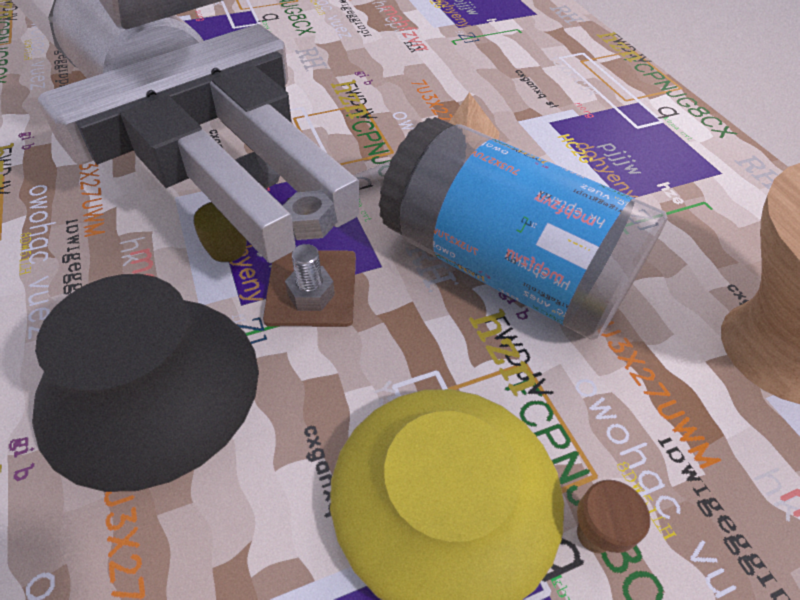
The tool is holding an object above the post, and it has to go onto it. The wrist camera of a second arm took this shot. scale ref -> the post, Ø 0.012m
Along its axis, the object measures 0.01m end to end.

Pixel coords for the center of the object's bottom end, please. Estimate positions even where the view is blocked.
(312, 224)

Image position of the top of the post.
(305, 253)

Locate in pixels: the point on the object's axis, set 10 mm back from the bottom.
(307, 205)

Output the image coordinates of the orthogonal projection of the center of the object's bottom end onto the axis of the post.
(302, 234)

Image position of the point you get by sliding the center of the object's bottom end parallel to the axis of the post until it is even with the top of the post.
(314, 243)

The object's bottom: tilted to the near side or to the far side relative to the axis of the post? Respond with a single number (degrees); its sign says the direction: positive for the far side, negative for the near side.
-5

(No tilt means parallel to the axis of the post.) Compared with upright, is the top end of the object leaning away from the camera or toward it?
away

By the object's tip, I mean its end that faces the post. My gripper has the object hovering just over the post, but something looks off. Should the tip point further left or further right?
Further left.

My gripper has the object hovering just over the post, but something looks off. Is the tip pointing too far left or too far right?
Too far right.

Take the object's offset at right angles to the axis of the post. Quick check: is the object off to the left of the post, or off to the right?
It's off to the right.

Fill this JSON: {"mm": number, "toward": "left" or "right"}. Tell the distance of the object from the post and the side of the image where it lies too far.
{"mm": 4.6, "toward": "right"}

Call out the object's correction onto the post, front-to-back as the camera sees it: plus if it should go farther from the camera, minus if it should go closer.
-5.4 mm
